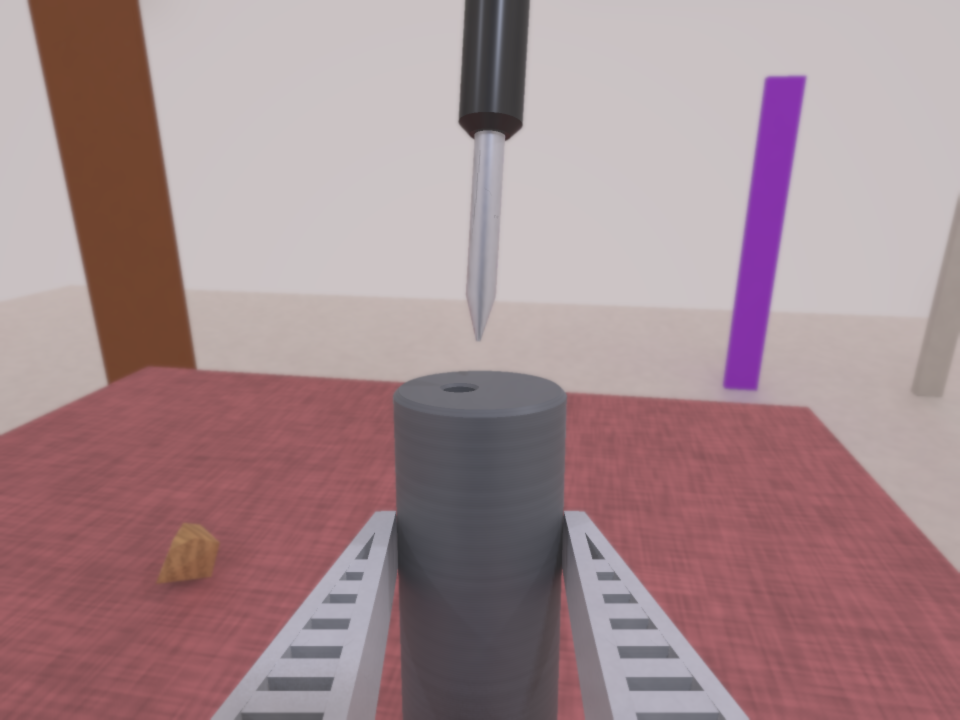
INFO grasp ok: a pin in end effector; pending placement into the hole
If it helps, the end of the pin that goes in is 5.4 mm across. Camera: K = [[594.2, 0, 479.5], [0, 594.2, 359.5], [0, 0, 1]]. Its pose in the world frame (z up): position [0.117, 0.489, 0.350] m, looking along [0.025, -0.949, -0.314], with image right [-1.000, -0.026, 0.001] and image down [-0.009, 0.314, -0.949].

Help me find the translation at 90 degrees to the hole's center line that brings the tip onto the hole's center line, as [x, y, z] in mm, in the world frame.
[3.3, 1.0, 0.1]
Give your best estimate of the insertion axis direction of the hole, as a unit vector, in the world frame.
[0.00, 0.12, -0.99]
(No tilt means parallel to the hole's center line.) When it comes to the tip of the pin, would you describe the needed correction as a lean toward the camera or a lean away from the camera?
Away
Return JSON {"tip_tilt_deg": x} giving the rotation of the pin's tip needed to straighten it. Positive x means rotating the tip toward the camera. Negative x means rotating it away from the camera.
{"tip_tilt_deg": -8.9}
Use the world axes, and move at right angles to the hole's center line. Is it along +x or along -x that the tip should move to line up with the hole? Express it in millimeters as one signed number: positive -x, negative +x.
-3
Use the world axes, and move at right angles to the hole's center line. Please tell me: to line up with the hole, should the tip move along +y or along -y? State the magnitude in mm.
1 mm +y
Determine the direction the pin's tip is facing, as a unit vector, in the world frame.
[0.05, 0.28, -0.96]
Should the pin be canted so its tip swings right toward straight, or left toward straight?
Right
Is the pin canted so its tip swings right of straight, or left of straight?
Left
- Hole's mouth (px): [459, 387]
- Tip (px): [478, 341]
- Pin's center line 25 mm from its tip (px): [486, 198]
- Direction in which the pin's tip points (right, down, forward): [-0.06, 1.00, 0.04]
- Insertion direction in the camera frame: [0.00, 0.98, 0.19]
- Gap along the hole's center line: 8 mm
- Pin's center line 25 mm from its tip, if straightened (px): [478, 194]
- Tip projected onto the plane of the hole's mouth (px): [478, 386]
